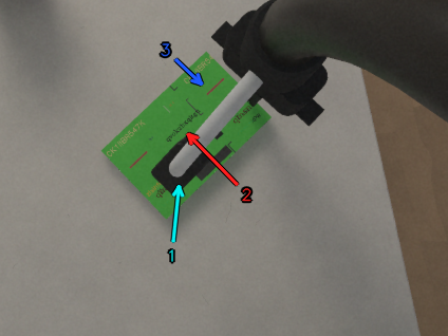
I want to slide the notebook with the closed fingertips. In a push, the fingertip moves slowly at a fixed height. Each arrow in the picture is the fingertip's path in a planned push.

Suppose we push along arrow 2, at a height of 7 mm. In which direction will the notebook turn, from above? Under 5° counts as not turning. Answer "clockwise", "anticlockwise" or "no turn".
no turn
